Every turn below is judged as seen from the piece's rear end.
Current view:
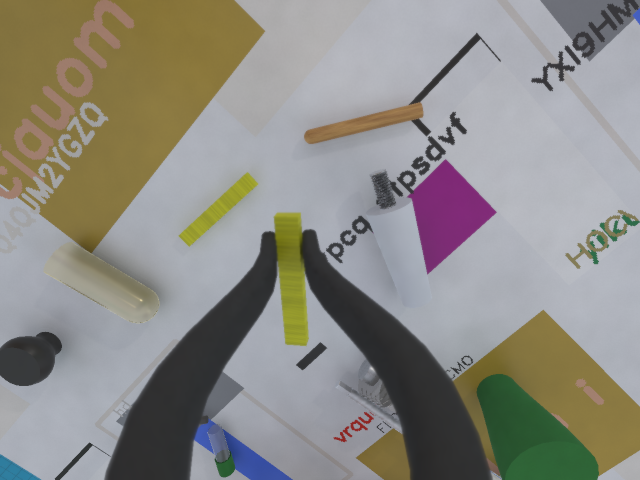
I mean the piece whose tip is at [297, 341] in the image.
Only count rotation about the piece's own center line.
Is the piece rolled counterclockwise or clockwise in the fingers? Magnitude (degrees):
Clockwise, 15 deg
